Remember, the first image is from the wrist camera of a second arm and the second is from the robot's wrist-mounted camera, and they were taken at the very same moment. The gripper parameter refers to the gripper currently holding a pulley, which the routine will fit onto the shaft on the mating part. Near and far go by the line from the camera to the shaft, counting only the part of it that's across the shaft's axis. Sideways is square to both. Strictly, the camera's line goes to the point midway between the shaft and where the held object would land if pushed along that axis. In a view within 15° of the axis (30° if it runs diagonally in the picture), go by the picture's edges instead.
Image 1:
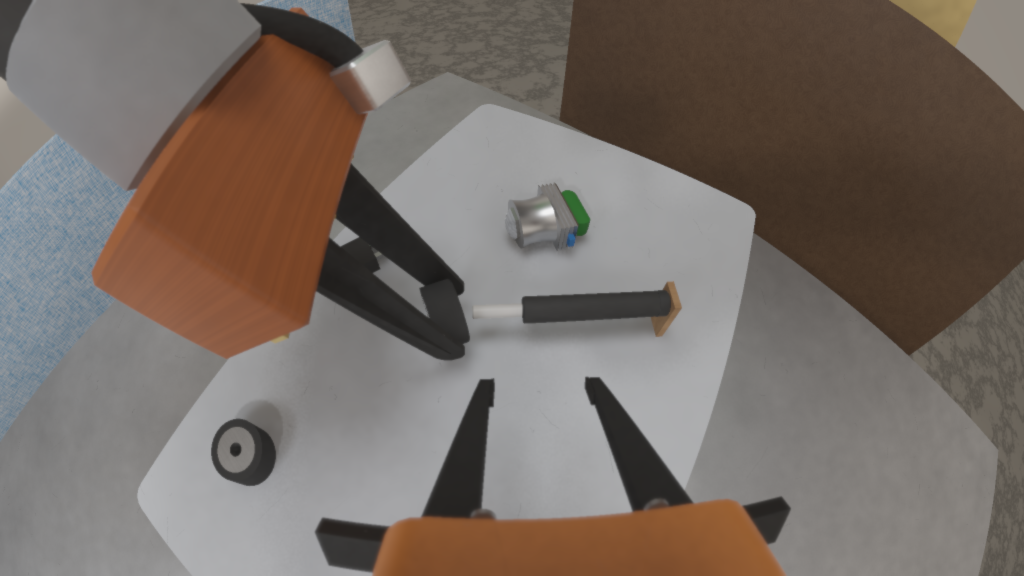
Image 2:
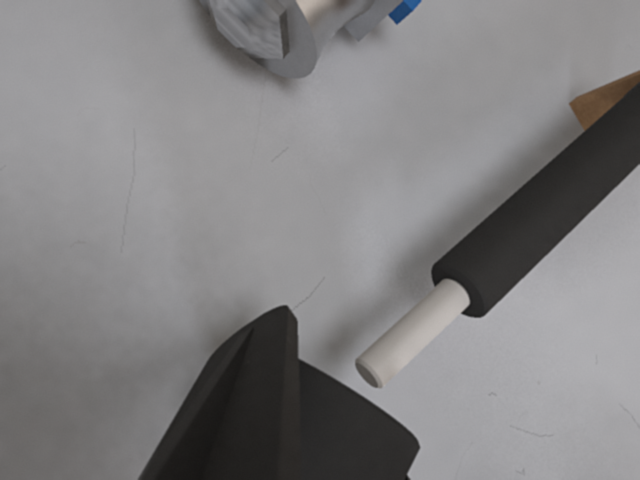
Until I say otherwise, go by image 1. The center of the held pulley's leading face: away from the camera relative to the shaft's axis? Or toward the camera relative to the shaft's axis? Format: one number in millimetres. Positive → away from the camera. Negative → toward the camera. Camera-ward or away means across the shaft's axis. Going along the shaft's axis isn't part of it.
0.8
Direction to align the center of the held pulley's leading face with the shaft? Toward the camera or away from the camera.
toward
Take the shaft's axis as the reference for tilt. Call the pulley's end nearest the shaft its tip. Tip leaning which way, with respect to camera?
Away from the camera.
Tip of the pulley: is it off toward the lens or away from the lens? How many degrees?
Away from the lens, 10°
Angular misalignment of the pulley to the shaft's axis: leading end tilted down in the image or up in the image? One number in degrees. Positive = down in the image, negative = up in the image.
-16
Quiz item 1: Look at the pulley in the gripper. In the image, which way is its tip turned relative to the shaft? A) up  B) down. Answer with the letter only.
A
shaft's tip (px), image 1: (472, 312)
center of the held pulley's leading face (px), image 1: (459, 310)
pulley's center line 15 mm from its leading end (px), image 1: (434, 318)
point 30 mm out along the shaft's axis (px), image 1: (420, 313)
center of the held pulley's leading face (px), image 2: (335, 393)
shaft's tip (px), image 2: (366, 375)
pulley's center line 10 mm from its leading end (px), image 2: (308, 439)
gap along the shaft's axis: 7.6 mm
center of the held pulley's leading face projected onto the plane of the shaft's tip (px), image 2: (361, 368)
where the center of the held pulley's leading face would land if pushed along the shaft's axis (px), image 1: (472, 309)
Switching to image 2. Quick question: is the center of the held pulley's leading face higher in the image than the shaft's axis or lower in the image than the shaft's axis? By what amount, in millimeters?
higher, 1.6 mm
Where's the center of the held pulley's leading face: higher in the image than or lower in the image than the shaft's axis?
higher
